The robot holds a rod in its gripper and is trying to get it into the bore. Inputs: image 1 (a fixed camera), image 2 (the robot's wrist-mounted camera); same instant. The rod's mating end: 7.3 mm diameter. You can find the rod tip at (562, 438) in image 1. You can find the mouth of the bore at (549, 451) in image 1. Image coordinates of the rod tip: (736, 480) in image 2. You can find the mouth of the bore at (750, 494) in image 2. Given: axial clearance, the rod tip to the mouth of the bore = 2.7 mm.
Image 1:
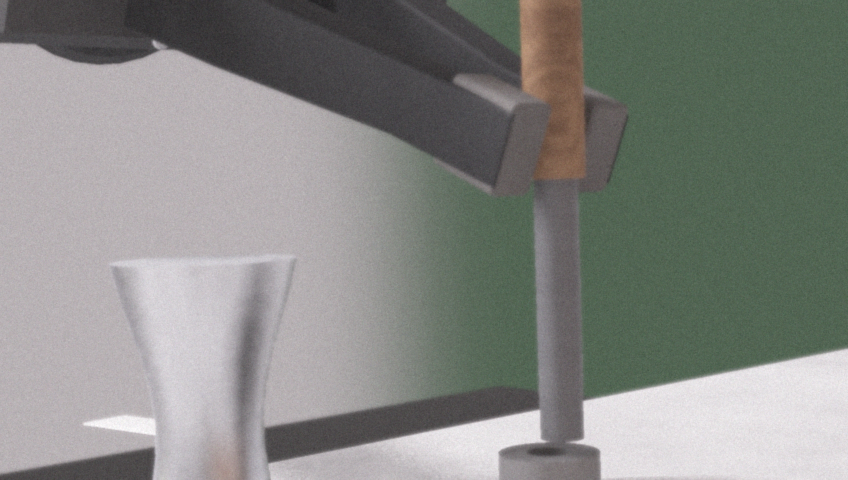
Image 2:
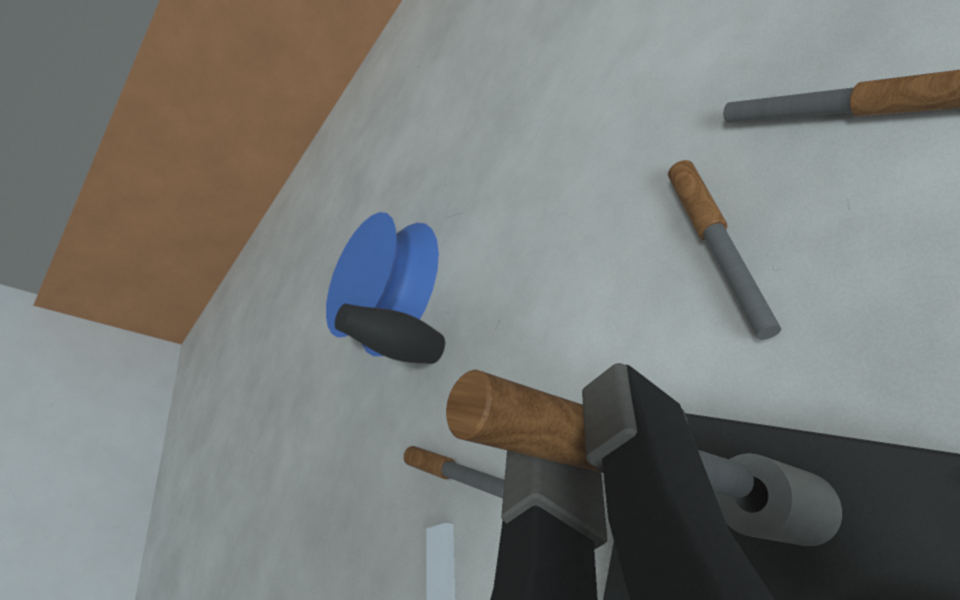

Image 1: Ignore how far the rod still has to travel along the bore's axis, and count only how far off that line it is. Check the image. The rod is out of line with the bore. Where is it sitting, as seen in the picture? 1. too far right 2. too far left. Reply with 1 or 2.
1

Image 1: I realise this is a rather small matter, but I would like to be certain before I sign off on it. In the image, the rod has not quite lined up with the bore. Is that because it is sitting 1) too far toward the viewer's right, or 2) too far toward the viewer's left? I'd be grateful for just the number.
1

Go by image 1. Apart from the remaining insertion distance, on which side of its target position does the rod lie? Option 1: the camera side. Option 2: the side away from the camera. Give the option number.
1

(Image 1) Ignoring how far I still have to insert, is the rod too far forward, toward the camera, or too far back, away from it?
It's too far forward.
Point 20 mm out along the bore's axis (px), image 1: (545, 332)
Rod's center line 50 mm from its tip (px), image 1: (554, 135)
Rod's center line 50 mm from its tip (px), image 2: (586, 437)
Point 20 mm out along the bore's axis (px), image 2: (700, 480)
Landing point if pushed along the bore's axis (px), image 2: (742, 481)
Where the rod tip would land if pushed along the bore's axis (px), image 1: (562, 453)
